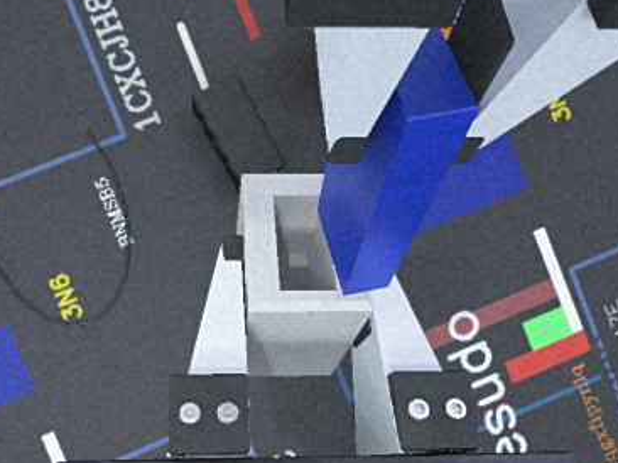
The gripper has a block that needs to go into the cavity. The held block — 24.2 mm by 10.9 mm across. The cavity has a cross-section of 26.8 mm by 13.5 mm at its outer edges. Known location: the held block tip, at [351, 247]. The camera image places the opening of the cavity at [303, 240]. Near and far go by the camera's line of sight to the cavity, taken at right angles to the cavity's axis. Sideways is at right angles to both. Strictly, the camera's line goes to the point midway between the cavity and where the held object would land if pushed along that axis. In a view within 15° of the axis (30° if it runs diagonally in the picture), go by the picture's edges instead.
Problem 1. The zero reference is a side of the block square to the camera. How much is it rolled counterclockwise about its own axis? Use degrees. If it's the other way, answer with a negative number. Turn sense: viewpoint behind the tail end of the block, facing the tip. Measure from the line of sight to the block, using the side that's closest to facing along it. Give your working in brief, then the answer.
Across its tip, its midline runs from [329, 251] to [372, 243]
Square to the camera, that would run from [329, 241] to [372, 254]
So it's rolled about 32° counterclockwise
Answer: 32
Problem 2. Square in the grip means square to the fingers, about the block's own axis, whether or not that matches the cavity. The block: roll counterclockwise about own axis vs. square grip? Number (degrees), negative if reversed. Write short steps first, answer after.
Across its tip, its midline runs from [329, 251] to [372, 243]
Square in the fingers, that would run from [328, 248] to [373, 247]
So it's rolled about 9° counterclockwise
Answer: 9
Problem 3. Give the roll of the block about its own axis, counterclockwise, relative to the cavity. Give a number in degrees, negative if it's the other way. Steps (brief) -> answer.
Across its tip, its midline runs from [329, 251] to [372, 243]
Matched to the cavity, that would run from [328, 248] to [373, 247]
So it's rolled about 9° counterclockwise
Answer: 9
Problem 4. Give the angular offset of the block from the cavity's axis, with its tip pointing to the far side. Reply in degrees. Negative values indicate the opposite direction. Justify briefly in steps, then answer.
If it were straight, the block would be seen about 32° from end-on
It's seen about 30° from end-on
Its tail end leans 32 - 30 = 2° to the near side, so its tip points to the far side
Answer: 2
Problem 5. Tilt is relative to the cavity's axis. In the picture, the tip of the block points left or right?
right
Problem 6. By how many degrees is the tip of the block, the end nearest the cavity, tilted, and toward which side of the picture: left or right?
3° to the right
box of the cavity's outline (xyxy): [272, 195, 336, 290]
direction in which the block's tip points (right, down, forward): [0.03, 0.44, 0.90]
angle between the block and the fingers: 4°
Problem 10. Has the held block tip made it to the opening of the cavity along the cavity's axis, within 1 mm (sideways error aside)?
yes
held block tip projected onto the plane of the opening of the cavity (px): [350, 248]
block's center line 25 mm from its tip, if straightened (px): [377, 189]
